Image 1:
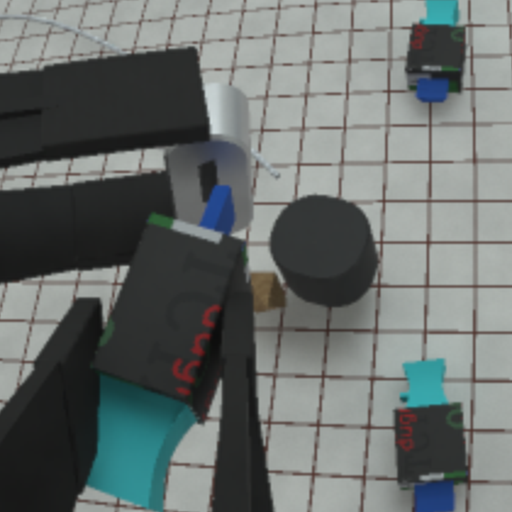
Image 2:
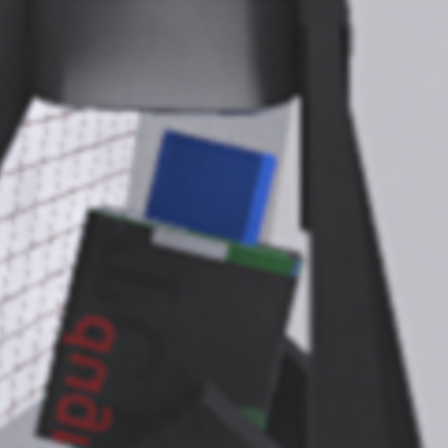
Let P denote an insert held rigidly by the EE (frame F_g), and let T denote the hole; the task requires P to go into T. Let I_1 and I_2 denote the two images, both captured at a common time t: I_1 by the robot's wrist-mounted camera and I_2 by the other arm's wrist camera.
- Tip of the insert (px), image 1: (225, 200)
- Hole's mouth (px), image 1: (209, 183)
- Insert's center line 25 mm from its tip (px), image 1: (184, 309)
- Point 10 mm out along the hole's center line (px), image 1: (209, 220)
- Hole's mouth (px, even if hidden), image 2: (186, 94)
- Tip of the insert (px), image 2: (220, 141)
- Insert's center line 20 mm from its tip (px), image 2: (186, 283)
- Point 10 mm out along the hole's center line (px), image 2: (187, 165)
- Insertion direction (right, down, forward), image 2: [0.01, -0.99, -0.16]
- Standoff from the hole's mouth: 7.8 mm
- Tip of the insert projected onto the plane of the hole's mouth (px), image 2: (219, 87)
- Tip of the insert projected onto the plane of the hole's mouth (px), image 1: (224, 171)
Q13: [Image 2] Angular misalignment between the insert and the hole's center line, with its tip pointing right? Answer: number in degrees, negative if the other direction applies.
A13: 15
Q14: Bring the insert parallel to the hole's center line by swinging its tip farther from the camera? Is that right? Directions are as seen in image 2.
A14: No
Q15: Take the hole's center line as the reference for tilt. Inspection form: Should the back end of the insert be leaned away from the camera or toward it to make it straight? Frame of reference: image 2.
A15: The back end should be leaned 20° away from the camera.
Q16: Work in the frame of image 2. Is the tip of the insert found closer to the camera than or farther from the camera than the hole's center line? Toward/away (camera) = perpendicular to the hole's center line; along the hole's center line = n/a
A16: Farther
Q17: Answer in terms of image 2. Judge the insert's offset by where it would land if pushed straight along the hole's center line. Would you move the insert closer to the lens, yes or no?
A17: Yes
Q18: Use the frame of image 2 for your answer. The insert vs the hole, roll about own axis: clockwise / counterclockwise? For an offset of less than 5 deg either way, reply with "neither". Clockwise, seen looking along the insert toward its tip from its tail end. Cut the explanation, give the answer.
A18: neither
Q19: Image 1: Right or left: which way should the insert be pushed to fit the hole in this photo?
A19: It should be pushed to the left.
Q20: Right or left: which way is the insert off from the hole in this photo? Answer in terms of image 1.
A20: It's off to the right.
